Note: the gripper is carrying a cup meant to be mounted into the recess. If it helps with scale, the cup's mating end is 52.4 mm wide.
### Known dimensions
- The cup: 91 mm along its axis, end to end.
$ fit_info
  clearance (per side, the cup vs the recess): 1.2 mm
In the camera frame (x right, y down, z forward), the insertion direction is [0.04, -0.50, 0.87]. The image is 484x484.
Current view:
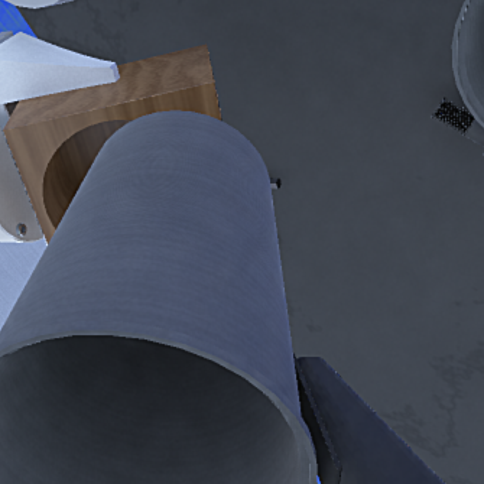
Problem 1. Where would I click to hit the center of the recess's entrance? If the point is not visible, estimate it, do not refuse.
(125, 197)
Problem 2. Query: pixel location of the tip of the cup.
(179, 193)
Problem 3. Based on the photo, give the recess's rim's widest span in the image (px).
166 px
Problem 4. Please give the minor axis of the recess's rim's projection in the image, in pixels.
144 px
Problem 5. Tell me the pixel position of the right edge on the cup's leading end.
(269, 203)
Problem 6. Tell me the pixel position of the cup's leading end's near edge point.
(185, 111)
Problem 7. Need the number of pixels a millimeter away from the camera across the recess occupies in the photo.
2.6
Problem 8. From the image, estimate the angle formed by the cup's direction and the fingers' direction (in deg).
15.1°
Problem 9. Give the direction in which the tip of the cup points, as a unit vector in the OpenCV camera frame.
[0.16, -0.53, 0.84]
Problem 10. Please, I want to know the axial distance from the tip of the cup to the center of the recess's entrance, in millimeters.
20.2 mm
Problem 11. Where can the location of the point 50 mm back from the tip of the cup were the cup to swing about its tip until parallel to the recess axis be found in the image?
(182, 302)
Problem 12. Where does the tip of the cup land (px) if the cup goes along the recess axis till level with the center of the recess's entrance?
(178, 162)
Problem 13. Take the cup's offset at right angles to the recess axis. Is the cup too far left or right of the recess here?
right
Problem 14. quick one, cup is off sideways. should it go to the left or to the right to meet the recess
to the left
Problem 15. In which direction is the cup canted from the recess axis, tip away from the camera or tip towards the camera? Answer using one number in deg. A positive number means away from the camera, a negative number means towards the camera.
-2.5
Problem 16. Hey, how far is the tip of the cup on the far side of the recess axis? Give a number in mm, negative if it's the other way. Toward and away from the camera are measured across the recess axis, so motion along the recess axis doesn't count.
-13.4
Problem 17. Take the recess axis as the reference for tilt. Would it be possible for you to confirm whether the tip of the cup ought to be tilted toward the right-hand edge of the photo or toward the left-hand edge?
It ought to be tilted toward the left-hand edge.
